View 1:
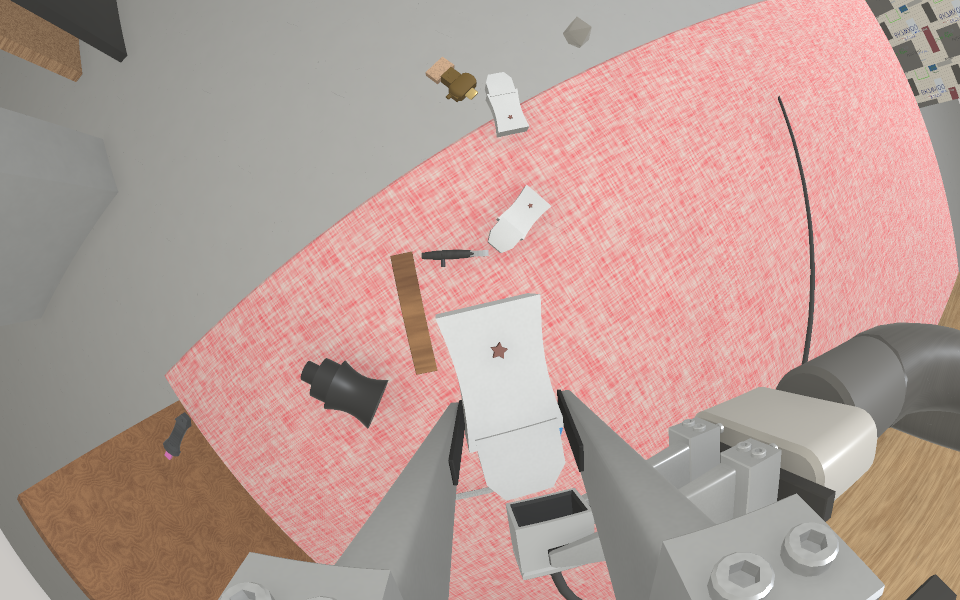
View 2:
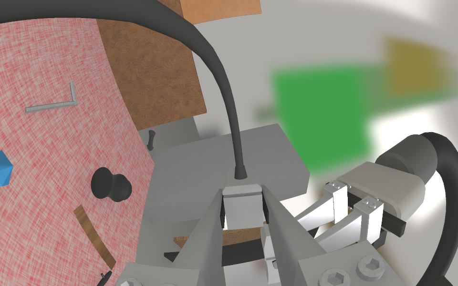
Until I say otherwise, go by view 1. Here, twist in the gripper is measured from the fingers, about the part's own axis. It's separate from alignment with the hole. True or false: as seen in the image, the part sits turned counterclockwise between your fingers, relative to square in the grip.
True
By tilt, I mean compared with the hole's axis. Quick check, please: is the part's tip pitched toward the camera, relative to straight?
No
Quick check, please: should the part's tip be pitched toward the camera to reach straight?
Yes
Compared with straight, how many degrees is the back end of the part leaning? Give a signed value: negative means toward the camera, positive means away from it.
-4°
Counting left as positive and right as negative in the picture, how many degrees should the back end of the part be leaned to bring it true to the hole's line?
-4°
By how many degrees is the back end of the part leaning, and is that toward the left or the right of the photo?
4°, toward the left.
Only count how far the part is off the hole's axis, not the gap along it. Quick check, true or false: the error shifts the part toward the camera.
True
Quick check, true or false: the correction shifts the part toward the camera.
False
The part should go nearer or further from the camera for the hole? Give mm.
Further, 18.2 mm.
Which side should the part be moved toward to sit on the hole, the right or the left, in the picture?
right
